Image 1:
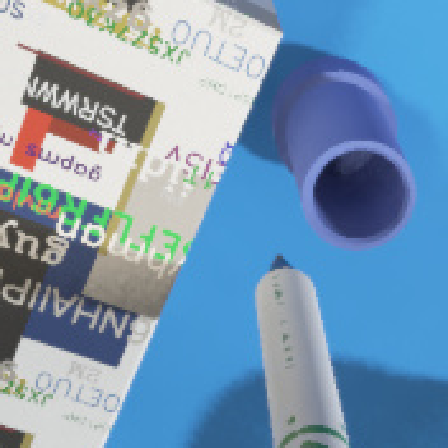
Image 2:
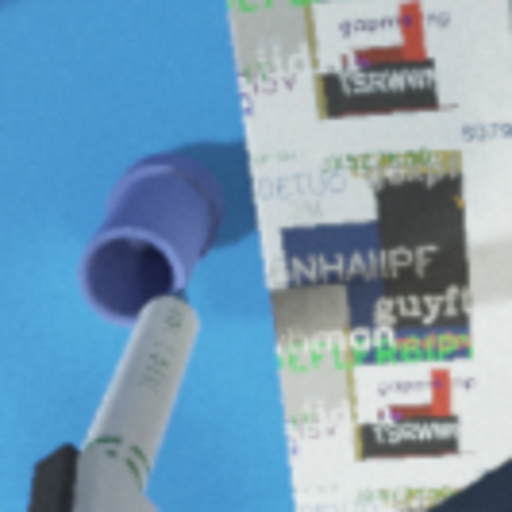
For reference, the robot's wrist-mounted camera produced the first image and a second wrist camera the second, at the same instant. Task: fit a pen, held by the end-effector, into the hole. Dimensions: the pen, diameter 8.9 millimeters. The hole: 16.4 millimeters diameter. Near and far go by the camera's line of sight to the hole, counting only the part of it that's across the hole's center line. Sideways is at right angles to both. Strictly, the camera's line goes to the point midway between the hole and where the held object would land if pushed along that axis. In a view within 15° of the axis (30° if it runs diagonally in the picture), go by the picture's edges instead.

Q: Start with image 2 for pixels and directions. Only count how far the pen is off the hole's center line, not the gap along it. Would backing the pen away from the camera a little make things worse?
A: No

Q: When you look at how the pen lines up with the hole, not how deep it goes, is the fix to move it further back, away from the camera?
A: Yes

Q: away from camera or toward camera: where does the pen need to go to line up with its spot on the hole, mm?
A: away from camera, 13.5 mm

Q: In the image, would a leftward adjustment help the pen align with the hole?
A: Yes
